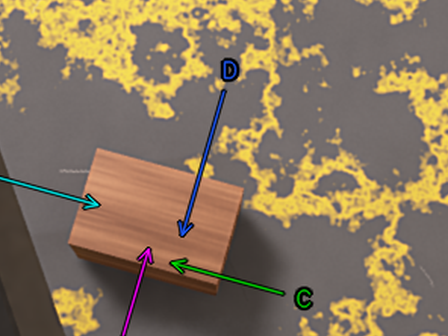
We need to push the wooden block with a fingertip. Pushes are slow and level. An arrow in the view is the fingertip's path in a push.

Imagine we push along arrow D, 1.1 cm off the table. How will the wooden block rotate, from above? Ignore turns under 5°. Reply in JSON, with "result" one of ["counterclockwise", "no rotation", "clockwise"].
{"result": "clockwise"}
